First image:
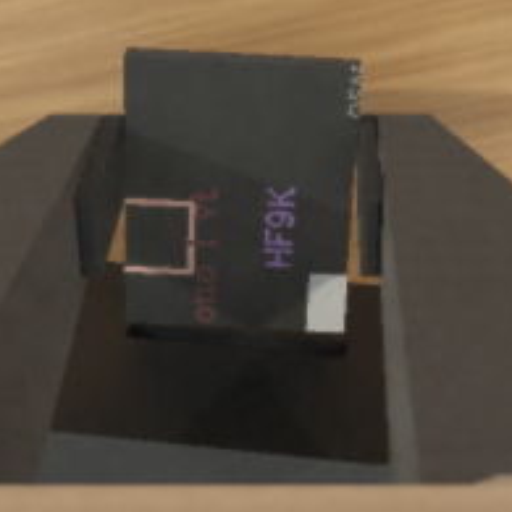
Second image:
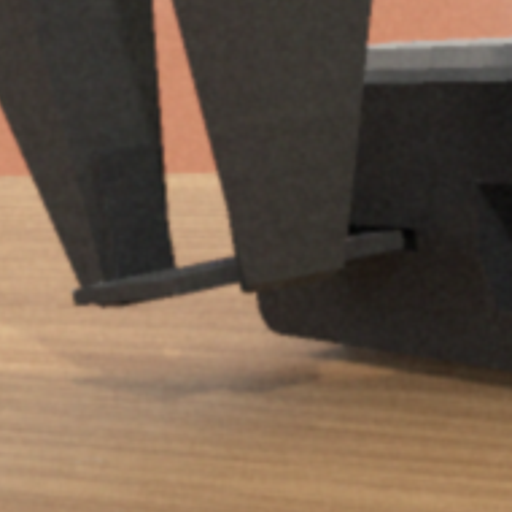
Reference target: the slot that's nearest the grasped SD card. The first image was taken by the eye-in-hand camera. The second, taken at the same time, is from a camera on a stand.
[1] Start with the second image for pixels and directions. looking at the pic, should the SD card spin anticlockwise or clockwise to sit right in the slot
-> clockwise

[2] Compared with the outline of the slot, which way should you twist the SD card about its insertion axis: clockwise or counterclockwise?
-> Twist it clockwise.

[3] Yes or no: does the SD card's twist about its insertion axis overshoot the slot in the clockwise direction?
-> No

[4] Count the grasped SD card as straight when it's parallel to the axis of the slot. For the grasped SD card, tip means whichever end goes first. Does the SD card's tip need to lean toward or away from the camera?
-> It needs to lean away from the camera.

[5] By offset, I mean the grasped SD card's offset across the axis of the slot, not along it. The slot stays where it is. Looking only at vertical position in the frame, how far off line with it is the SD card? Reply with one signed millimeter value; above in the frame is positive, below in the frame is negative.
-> -1.1 mm

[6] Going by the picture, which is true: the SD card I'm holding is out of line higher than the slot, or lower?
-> lower

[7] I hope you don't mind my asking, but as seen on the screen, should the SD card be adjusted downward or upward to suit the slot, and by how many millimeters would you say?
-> Upward, 1.1 mm
